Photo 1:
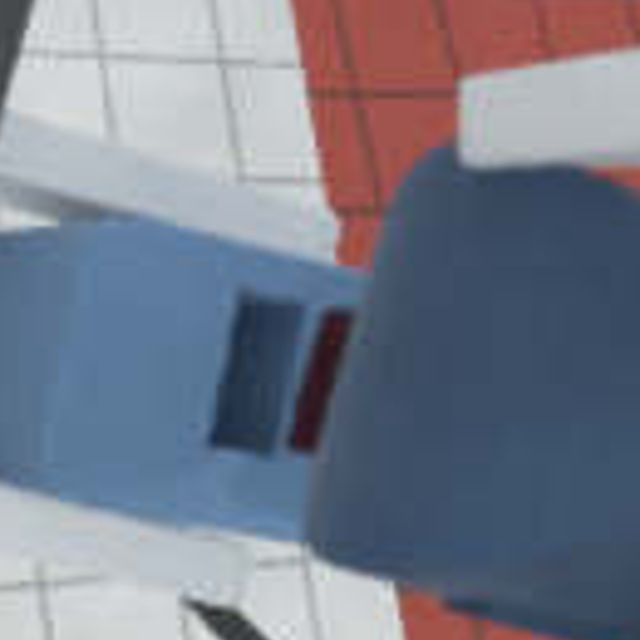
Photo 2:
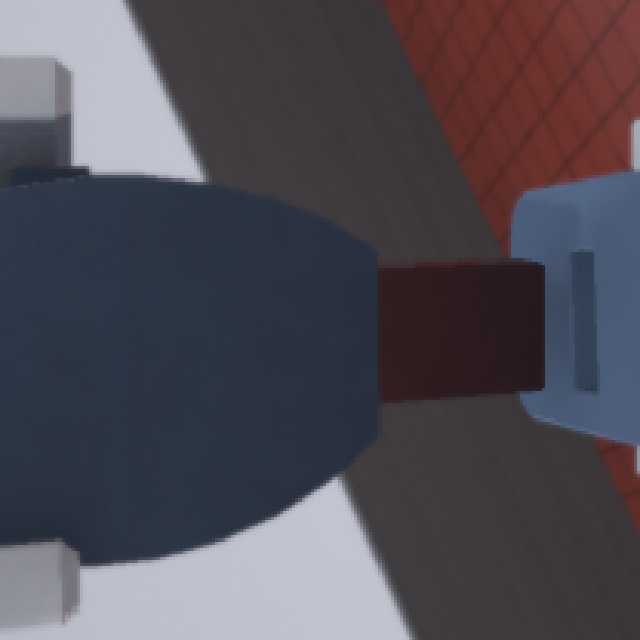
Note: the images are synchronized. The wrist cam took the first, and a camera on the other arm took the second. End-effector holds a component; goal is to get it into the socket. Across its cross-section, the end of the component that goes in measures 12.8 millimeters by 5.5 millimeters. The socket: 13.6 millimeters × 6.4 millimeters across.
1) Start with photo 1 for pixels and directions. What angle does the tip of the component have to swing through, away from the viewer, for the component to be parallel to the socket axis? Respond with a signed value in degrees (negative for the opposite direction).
1

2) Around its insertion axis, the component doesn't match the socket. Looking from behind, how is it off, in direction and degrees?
Clockwise by 5°

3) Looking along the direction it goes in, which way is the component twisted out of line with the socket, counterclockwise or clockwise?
It's twisted 5° clockwise out of line.

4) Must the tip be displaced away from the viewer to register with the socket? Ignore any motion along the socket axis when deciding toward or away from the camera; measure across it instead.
no

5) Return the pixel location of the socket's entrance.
(258,374)

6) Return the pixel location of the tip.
(329,386)

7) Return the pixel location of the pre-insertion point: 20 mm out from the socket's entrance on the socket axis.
(362,382)

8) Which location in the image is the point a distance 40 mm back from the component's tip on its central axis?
(583,408)

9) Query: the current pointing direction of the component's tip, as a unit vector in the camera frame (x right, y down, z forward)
[-0.51, 0.02, 0.86]

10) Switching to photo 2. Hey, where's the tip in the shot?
(536,323)

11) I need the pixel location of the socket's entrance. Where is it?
(582,320)

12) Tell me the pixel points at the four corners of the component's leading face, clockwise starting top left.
(527,261), (544,265), (545,387), (528,379)

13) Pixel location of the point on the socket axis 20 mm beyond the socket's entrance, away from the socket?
(379,333)

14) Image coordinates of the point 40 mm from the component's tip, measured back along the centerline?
(106,348)

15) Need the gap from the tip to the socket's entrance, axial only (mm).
2.8 mm

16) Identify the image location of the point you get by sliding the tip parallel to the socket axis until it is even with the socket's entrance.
(562,321)

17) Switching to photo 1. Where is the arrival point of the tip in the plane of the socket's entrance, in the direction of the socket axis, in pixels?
(315,385)
